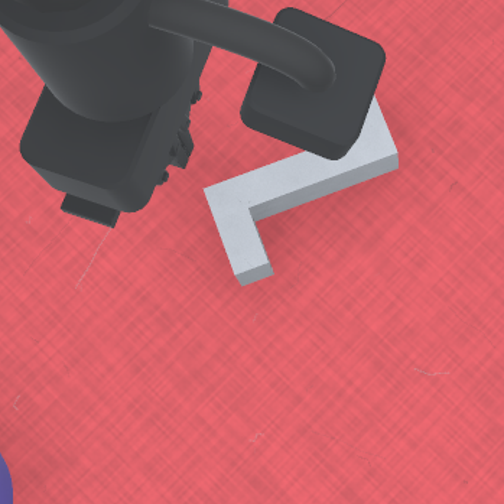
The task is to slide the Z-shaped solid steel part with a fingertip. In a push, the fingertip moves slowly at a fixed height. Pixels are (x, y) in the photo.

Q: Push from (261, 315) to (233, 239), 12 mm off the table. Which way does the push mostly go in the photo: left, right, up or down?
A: up

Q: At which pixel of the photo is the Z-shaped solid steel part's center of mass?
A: (303, 178)

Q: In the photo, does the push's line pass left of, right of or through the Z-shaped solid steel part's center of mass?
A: Left of it

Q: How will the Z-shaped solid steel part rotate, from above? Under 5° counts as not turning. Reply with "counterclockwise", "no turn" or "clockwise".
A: clockwise
